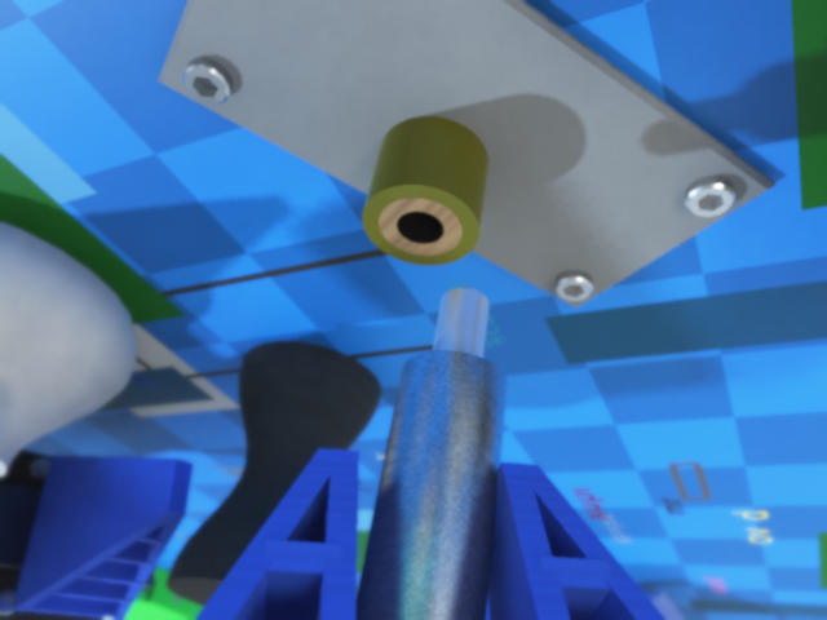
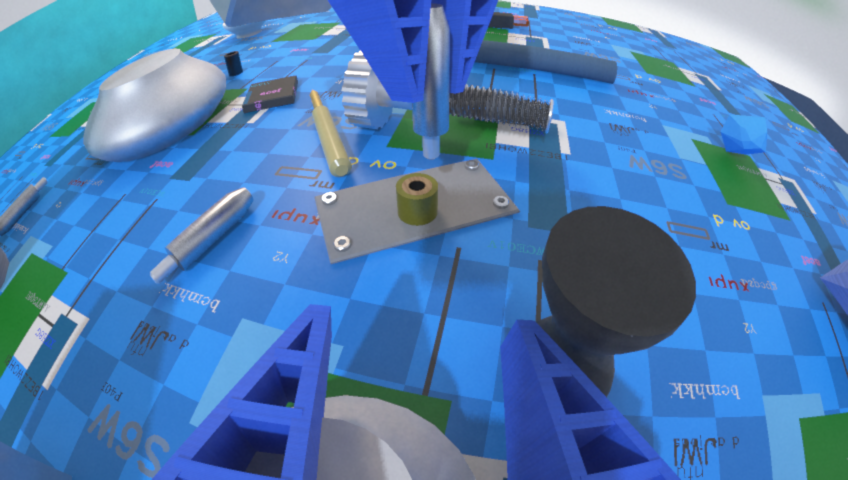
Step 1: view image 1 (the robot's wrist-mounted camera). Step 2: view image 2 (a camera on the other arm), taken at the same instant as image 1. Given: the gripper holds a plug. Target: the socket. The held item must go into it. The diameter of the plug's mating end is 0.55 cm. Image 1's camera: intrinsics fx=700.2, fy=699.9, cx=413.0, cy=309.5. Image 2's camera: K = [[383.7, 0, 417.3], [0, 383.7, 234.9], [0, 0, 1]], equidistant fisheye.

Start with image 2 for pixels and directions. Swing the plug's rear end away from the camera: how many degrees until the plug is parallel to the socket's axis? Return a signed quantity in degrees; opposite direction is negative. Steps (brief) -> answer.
Leading end at (431, 156)
30 mm back along its center line: (430, 72)
If it were straight, that would be at (431, 72)
The difference has a component of 0.1 px away from the camera
At about 1.22 px/mm, that's 0.1 / 1.22 = 0.1 mm
Its rear end leans asin(0.1 / 30) = 0° that way
Answer: 0
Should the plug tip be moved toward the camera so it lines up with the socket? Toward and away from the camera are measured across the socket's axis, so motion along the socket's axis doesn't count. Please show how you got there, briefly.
Image 2: leading end at (431, 156), socket at (416, 185)
Image 1: leading end at (466, 297), socket at (420, 227)
Let g be the gap along the axis, d the offset away from image 2's camera, and s the offset to the right in image 2
s ≈ 4.9 mm
In image 2 it looks 9.7 mm out along the axis: 0.79 g + 0.62 d - 0.01 s = 9.7
In image 1 it looks 6.8 mm out along the axis: 0.75 g - 0.47 d + 0.47 s = 6.8
Solving: g = 8.8 mm, d = 4.5 mm
Answer: Yes
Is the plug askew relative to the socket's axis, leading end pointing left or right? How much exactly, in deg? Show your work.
Leading end at (431, 156)
30 mm back along its center line: (430, 72)
If it were straight, that would be at (431, 72)
The difference has a component of 1.1 px left
At about 3.44 px/mm, that's 1.1 / 3.44 = 0.3 mm
Its rear end leans asin(0.3 / 30) = 1° that way, so its leading end points right
Answer: Right, 1 deg
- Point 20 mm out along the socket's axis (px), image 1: (392, 368)
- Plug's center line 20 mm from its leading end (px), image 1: (442, 458)
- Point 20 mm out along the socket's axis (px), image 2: (415, 134)
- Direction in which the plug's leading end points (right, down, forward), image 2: [0.03, 0.70, 0.71]
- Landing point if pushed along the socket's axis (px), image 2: (431, 177)
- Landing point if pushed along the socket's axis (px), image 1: (474, 239)
